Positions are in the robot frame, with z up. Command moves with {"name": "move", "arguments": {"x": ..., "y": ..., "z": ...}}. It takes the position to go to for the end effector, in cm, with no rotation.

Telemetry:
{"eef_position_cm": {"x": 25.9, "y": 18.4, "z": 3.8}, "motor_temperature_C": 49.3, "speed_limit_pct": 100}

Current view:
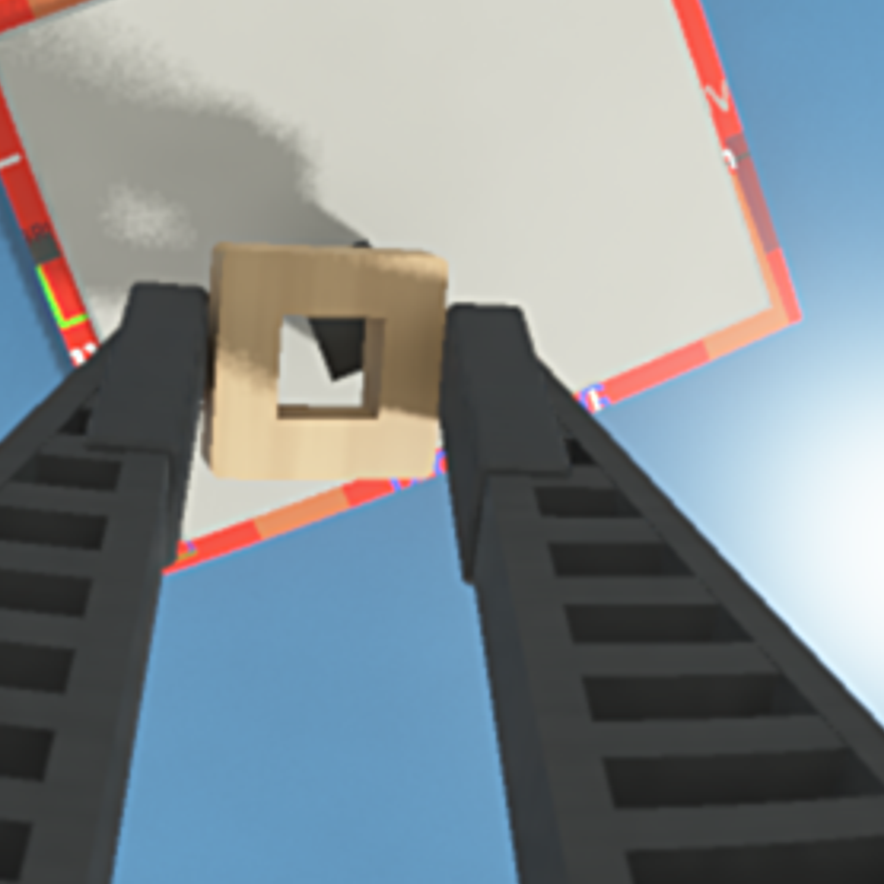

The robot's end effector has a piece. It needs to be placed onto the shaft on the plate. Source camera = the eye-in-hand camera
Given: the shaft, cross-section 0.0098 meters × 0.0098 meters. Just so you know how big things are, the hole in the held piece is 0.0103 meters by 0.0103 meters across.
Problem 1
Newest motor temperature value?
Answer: 49.3 C

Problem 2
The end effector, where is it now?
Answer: {"x": 25.9, "y": 18.4, "z": 3.8}
